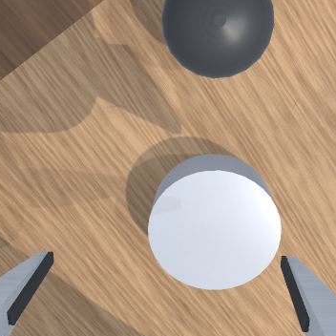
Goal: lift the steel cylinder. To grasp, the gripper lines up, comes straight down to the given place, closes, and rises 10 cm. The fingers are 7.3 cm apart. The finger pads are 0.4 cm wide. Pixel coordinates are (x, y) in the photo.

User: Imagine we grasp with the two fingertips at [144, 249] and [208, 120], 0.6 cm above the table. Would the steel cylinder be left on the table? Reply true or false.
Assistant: true
